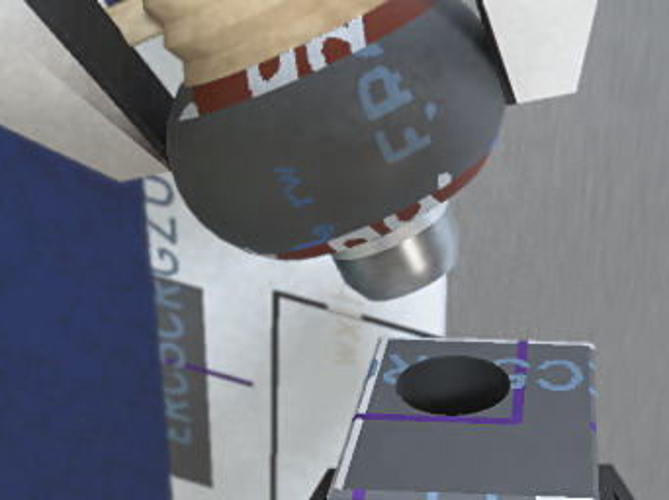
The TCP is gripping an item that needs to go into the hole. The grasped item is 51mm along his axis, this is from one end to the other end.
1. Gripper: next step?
Swing the item's tail end 21 deg to the right and 4 deg nearer to the camera, pivoting on its tip. Shift the item 5.4 mm to the right and 6.2 mm further from the camera. Then slide it straight in.
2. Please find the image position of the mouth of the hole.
(453, 384)
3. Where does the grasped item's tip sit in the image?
(410, 274)
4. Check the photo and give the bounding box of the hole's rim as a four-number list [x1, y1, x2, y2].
[397, 356, 508, 414]
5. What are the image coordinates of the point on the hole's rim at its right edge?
(508, 382)
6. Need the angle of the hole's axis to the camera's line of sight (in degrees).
58
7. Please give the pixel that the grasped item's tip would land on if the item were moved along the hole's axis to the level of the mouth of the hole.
(417, 407)
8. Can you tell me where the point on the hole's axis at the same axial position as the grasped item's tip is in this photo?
(449, 254)
